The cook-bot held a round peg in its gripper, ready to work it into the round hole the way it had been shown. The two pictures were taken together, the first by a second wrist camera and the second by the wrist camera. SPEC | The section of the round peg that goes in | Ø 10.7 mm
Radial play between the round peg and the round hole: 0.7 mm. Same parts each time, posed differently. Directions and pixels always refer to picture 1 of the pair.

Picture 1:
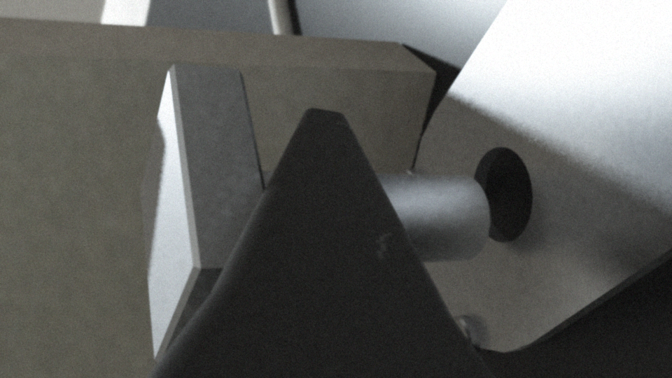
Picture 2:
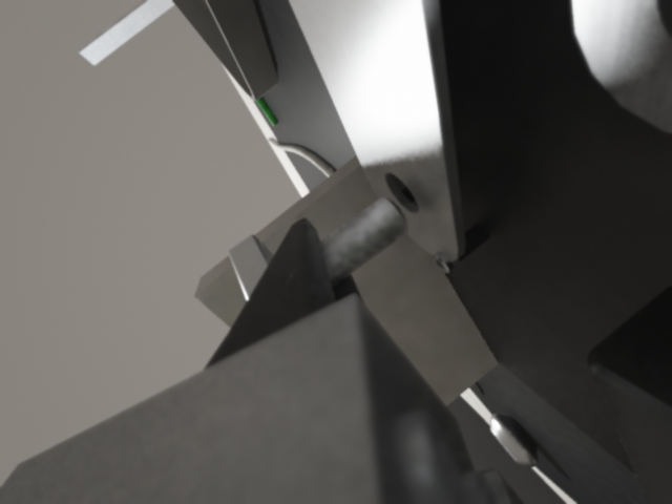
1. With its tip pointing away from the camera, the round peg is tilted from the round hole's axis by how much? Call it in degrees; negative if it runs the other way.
+2
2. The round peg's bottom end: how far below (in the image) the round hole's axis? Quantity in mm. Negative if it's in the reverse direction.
+2.7
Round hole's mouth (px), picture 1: (500, 194)
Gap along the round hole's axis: 3.3 mm

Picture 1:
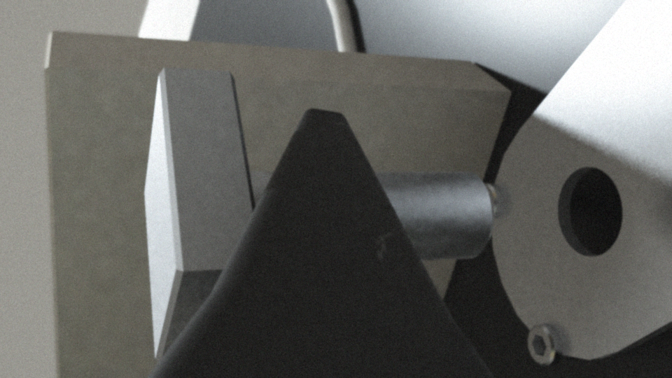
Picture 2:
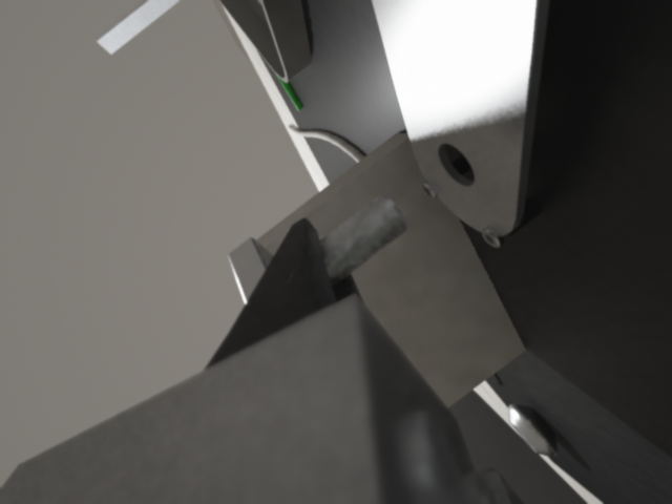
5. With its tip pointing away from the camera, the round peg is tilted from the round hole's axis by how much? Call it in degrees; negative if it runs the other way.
0
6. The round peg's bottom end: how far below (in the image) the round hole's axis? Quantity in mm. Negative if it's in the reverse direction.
0.0
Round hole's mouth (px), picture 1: (588, 211)
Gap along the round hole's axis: 17.7 mm

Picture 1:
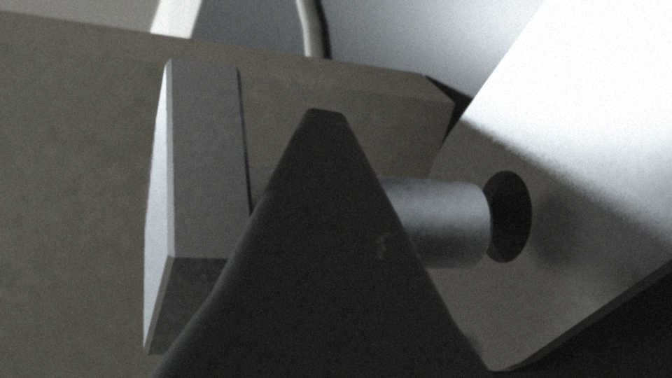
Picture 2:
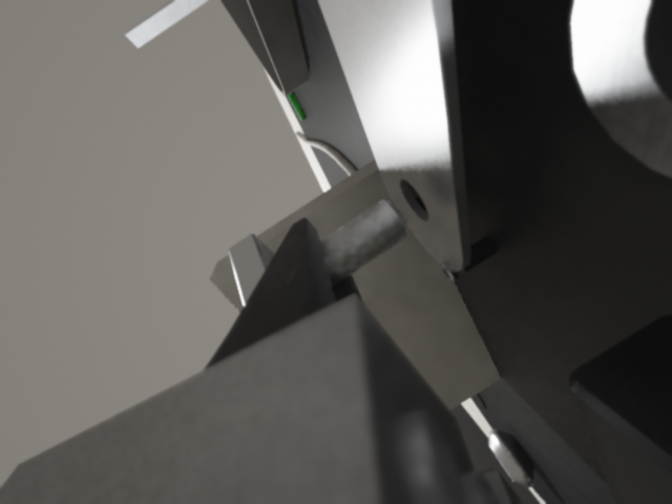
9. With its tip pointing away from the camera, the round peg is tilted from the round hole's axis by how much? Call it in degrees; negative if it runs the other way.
-1
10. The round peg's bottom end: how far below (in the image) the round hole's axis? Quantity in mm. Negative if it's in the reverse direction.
+1.4
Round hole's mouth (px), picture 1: (502, 216)
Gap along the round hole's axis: 5.7 mm
